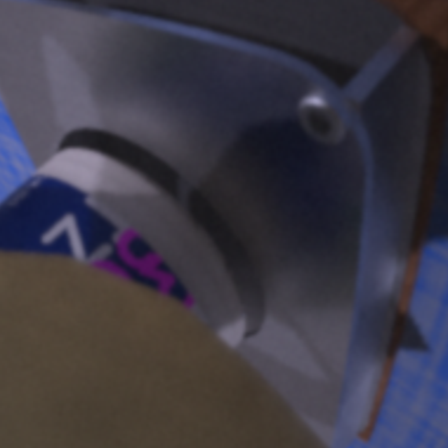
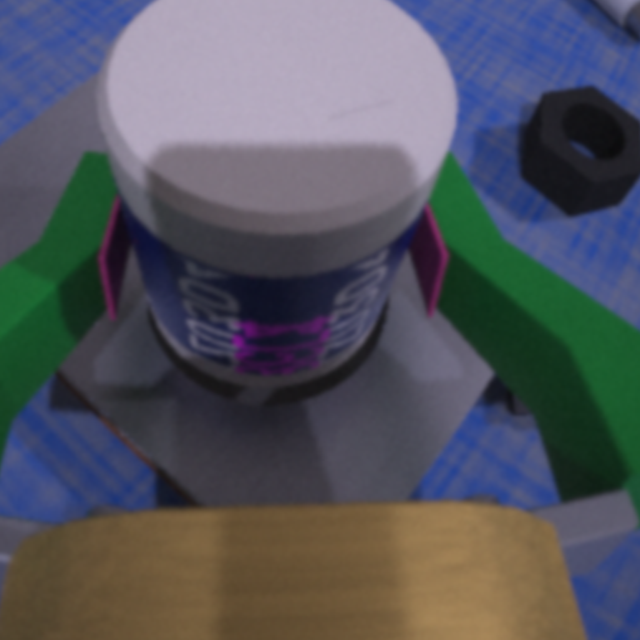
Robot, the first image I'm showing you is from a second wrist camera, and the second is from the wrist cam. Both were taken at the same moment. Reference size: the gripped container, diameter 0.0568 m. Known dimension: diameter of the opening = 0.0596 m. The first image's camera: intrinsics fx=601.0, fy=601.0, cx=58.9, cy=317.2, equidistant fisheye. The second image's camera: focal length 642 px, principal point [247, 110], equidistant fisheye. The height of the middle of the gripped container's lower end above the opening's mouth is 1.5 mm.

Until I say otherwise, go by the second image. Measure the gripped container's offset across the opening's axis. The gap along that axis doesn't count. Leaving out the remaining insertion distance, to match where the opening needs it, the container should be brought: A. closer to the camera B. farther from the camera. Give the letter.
A
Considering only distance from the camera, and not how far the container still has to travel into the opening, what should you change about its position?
Move it closer to the camera
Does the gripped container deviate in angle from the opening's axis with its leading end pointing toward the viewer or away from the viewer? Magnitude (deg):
0°
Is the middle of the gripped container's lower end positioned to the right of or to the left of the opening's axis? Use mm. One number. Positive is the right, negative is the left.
-0.8
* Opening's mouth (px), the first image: [154, 240]
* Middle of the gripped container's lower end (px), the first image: [148, 247]
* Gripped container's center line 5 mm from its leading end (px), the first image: [133, 262]
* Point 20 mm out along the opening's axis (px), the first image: [91, 302]
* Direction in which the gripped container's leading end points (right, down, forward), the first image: [0.71, -0.68, 0.18]
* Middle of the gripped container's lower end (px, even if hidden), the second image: [265, 277]
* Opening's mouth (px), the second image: [268, 287]
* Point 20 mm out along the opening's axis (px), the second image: [270, 247]
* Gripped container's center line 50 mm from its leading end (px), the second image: [273, 150]
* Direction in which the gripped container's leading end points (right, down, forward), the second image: [-0.01, 0.66, 0.75]
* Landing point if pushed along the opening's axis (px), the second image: [265, 280]
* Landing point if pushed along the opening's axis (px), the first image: [153, 243]
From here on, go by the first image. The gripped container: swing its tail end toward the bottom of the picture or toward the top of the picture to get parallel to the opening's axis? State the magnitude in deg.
0°
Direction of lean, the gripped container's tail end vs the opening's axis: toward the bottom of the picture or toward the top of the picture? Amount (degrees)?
0°
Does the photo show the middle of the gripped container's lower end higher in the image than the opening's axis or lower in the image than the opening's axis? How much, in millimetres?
Lower, 0.3 mm
